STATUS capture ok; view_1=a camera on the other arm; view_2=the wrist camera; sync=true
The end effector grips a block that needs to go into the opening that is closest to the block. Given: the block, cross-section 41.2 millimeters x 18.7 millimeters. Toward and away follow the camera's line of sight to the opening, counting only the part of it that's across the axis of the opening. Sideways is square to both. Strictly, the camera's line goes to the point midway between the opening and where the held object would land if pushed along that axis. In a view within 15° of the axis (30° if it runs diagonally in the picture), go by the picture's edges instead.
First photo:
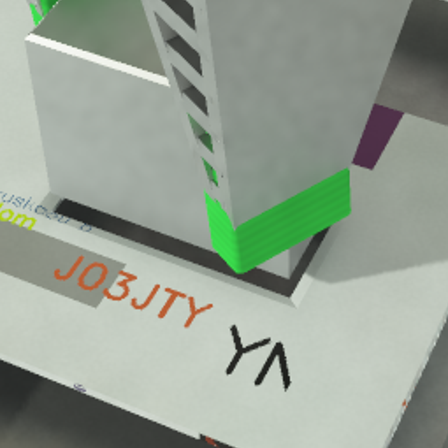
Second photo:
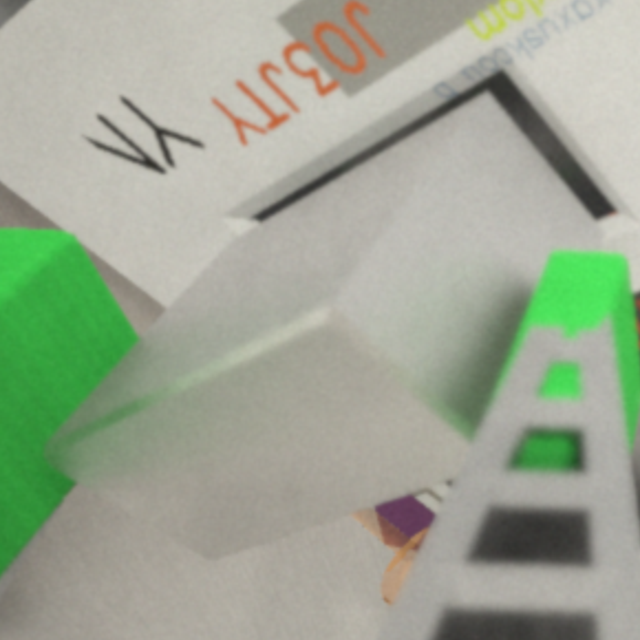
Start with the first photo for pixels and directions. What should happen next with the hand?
It's lined up and straight, so guide it straight in.
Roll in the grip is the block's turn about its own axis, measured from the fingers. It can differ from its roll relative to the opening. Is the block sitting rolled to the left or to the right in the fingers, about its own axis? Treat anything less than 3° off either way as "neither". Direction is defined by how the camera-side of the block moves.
right
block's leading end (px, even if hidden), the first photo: [194, 196]
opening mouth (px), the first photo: [195, 207]
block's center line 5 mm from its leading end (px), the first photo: [192, 175]
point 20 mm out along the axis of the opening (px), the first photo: [189, 118]
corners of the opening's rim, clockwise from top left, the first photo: [110, 129], [339, 206], [290, 294], [50, 207]
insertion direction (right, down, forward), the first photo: [0.00, 0.68, 0.73]
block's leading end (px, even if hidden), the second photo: [416, 233]
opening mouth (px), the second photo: [425, 220]
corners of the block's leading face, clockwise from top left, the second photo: [244, 238], [489, 96], [598, 227], [359, 337]
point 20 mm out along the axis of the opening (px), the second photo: [346, 335]
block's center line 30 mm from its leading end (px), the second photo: [280, 429]
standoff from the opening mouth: 3 mm
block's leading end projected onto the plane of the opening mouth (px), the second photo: [425, 220]
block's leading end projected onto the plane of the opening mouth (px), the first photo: [194, 207]
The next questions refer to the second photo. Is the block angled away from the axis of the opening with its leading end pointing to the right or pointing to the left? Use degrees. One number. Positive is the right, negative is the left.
0
